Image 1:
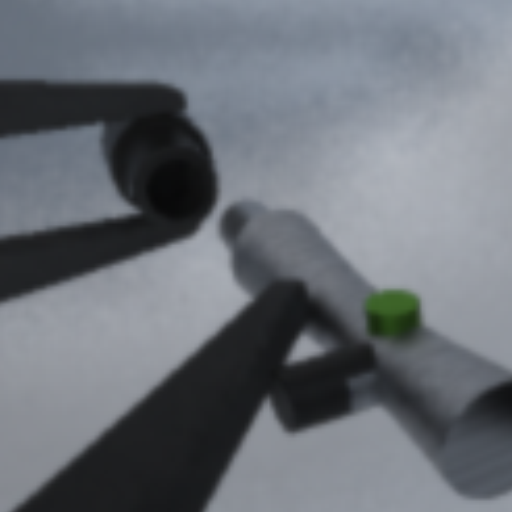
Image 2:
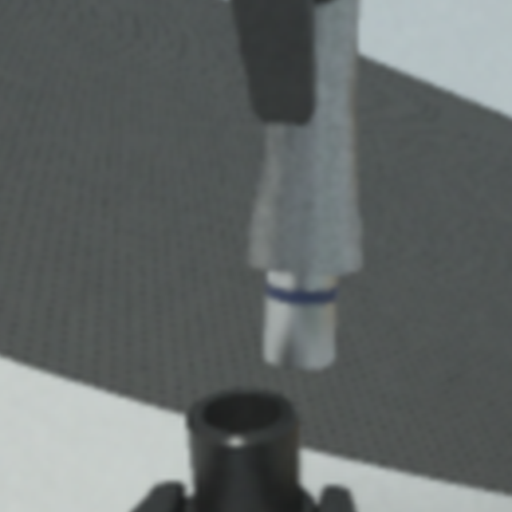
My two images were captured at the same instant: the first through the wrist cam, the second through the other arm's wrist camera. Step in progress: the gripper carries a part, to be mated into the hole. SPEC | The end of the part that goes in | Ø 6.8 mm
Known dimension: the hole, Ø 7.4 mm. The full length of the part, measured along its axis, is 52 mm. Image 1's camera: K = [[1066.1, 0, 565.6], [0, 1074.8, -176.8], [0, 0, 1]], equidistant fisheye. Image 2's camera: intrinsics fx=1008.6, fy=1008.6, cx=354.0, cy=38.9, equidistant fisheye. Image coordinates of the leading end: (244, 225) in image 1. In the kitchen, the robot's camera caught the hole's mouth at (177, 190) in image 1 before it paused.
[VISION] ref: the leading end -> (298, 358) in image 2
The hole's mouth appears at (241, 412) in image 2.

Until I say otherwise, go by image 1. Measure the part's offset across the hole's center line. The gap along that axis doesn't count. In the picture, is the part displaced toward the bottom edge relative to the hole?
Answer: Yes
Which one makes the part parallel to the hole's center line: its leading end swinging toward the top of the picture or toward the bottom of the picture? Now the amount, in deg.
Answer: Down, 4 degrees
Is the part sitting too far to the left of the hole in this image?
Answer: No
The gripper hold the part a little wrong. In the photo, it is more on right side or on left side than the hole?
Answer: Right side
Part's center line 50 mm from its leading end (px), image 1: (487, 429)
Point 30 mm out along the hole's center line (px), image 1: (233, 280)
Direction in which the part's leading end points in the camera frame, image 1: [-0.62, -0.03, 0.78]
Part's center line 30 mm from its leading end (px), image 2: (315, 47)
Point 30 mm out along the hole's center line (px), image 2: (223, 91)
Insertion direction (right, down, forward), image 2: [0.02, 0.99, 0.15]
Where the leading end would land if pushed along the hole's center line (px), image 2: (299, 377)
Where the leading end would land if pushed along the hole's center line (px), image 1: (240, 220)
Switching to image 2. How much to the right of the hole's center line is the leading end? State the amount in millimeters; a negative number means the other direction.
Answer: 6
